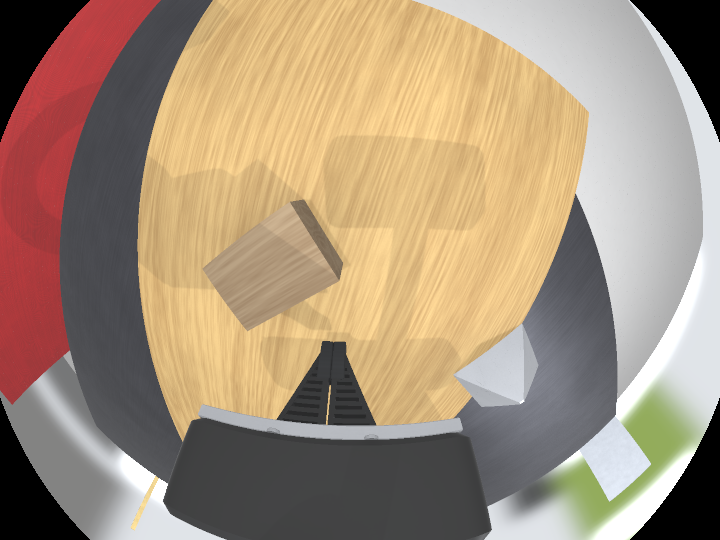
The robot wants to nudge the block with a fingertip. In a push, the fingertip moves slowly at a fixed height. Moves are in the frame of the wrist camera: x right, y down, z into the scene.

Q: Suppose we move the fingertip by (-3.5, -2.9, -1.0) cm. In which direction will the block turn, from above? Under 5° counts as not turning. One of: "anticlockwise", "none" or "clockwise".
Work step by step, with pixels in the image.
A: The push goes from (334, 345) to (261, 291).
In the image, it goes mostly left.
The center of mass is at (272, 265).
The push's line passes below the center of mass.
Pushing left, below the center of mass, turns it clockwise.
Answer: clockwise

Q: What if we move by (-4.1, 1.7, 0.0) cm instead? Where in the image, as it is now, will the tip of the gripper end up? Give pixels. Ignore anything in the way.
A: (263, 368)
